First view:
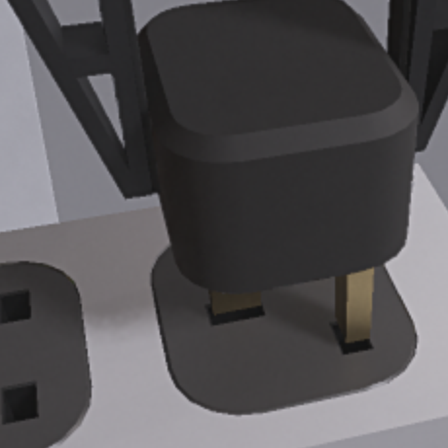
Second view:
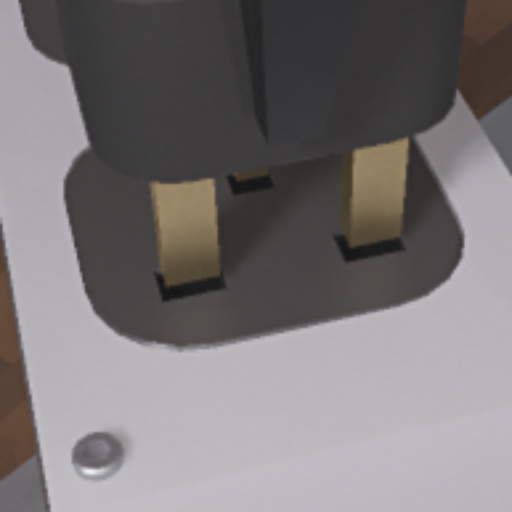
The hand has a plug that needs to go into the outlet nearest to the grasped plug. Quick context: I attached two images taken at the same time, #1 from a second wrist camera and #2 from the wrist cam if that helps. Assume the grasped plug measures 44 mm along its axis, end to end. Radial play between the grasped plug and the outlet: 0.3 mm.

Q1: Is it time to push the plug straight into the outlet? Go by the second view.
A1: Yes. It's lined up and straight, so slide it straight in.
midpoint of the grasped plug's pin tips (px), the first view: (279, 295)
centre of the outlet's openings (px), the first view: (278, 302)
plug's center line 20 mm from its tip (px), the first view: (274, 199)
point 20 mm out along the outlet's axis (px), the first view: (274, 207)
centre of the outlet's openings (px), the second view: (259, 206)
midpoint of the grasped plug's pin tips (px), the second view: (260, 199)
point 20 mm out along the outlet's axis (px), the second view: (255, 76)
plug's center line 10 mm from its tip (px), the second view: (258, 136)
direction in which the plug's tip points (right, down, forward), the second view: [0.00, 0.71, 0.70]
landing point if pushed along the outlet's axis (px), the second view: (260, 207)
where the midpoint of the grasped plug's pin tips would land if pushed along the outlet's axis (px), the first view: (279, 301)
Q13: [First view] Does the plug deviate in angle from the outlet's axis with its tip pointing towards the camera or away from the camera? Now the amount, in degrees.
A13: 0 degrees
